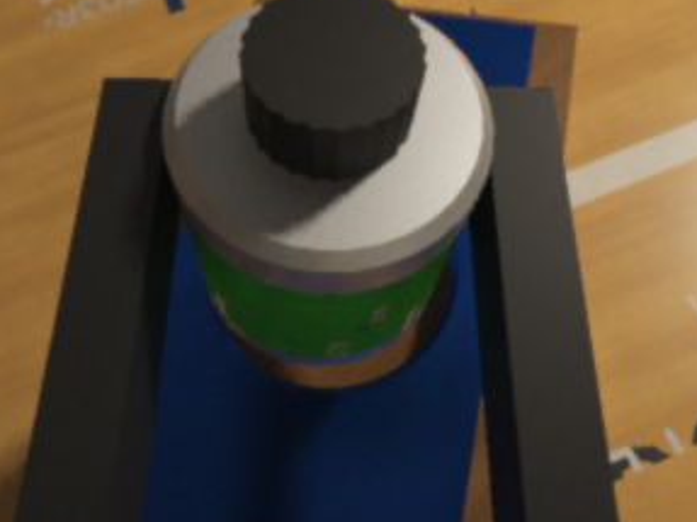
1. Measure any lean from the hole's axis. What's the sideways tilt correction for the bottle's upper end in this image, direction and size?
Left, 8°
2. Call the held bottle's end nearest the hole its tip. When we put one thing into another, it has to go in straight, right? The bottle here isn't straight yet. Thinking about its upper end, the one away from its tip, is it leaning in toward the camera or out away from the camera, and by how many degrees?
In toward the camera, 4 degrees.
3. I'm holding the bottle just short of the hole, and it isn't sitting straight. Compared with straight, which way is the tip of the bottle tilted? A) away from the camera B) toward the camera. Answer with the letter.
A
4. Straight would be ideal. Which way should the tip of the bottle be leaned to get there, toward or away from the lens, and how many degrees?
Toward the lens, 4°
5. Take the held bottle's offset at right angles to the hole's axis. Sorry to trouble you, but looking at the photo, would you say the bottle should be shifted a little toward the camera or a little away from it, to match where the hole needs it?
away
